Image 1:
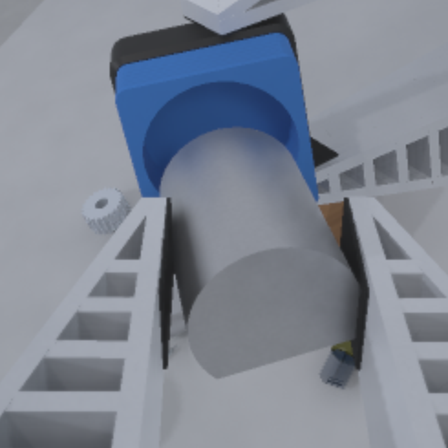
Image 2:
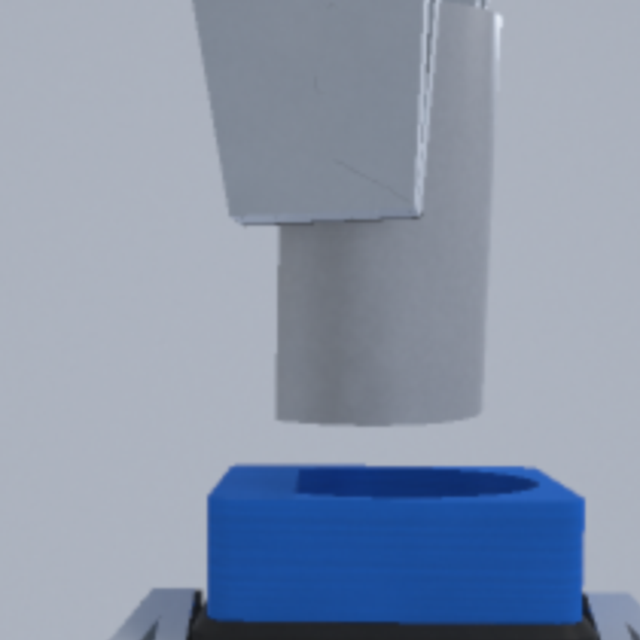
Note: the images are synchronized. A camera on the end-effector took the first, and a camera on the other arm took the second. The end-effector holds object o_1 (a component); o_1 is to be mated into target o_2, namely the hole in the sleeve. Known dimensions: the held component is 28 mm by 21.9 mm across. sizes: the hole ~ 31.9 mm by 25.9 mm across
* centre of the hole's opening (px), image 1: (221,152)
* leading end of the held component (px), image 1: (229,190)
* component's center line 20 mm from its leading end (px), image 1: (250,249)
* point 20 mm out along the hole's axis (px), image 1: (230,207)
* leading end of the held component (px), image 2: (350,405)
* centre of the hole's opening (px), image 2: (389,481)
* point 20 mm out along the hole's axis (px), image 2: (391,292)
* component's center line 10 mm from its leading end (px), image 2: (353,311)
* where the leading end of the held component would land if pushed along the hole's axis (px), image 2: (349,480)
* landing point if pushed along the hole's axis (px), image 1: (226,168)
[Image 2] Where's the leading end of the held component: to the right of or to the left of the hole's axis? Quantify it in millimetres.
4.2 mm left
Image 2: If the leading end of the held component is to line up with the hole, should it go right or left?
right
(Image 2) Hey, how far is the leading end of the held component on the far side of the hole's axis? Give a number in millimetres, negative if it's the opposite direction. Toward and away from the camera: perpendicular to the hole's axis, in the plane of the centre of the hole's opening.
-0.4
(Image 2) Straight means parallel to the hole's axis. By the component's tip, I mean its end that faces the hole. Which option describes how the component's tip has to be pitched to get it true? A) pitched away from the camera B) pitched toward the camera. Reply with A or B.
B
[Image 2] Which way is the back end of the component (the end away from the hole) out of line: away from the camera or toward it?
Toward it
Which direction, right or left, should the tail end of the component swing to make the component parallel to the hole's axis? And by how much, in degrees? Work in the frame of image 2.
1.1° left
